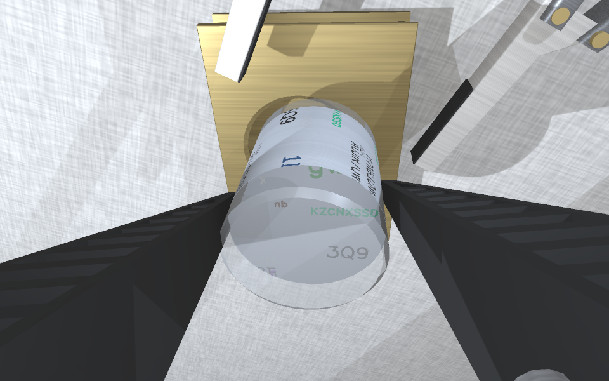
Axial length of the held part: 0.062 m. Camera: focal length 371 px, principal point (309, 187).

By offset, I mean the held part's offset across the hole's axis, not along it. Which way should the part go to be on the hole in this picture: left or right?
left

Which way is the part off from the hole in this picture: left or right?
right

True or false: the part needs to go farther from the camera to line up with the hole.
True

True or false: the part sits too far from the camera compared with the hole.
False
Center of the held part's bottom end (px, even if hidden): (316, 152)
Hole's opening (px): (301, 151)
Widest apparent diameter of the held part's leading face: 109 px
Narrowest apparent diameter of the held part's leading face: 94 px
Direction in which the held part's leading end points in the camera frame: [0.08, -0.59, 0.81]
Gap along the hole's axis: 16.4 mm
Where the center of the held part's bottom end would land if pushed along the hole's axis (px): (318, 134)
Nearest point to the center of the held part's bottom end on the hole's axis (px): (297, 170)
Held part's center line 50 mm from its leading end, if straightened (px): (306, 232)
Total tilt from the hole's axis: 0.2°
